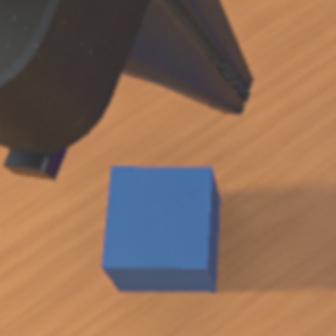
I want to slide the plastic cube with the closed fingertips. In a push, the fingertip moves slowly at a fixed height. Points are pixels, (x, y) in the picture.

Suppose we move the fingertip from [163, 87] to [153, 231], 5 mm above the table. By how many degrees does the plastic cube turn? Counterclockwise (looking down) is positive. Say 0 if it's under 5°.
44

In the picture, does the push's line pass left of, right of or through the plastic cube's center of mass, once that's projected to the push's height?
Left of it

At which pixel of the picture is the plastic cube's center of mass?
[164, 230]

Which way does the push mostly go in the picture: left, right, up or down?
down
